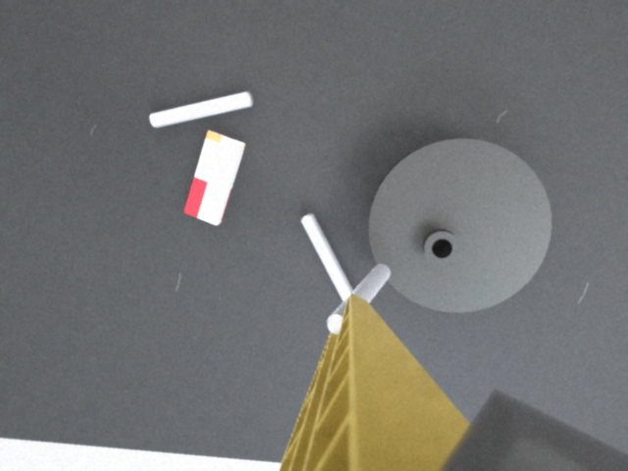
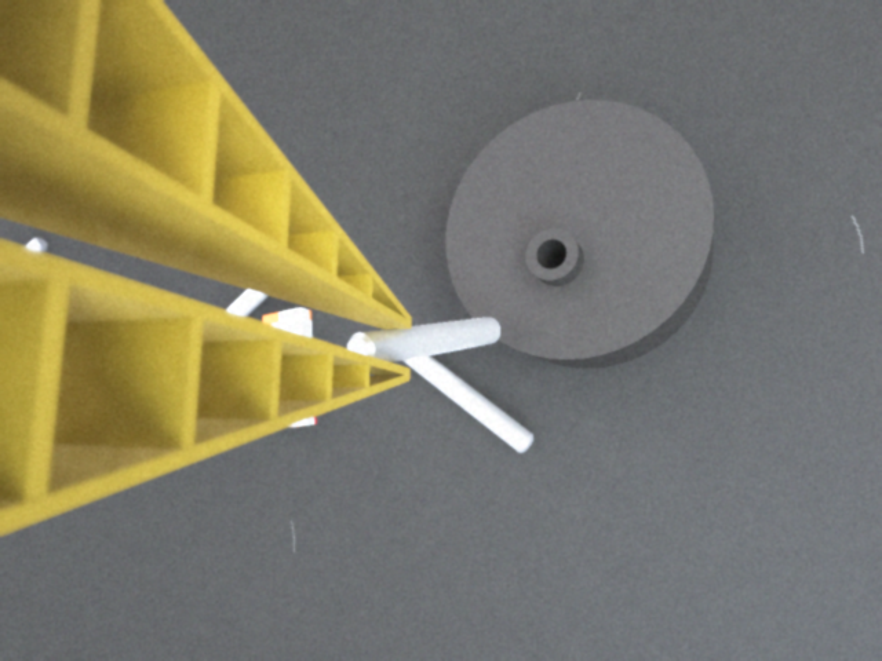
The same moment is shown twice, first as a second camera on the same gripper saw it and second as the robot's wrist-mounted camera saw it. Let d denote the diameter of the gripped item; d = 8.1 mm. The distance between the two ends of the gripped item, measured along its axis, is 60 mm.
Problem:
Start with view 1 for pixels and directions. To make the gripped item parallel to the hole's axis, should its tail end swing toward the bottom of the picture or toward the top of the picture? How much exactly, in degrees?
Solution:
6° up

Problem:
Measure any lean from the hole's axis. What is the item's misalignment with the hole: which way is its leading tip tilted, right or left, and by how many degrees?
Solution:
Right, 16 degrees

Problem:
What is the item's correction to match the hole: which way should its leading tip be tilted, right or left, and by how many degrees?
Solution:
Left, 16 degrees

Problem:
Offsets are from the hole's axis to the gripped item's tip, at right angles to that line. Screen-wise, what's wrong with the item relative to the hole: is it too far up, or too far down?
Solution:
It's too far down on the screen.

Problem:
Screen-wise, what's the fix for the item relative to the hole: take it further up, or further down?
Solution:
Take it further up on the screen.
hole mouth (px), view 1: [442, 248]
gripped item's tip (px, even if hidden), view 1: [382, 271]
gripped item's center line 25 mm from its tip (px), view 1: [366, 290]
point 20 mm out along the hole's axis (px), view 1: [448, 258]
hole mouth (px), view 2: [551, 254]
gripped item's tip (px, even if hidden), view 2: [490, 330]
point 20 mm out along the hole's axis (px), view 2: [534, 235]
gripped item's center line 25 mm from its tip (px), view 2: [445, 337]
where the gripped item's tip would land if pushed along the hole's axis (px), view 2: [491, 330]
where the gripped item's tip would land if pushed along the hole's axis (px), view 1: [382, 270]

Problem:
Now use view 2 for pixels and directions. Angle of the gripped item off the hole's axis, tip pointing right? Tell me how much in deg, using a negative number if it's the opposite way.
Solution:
12
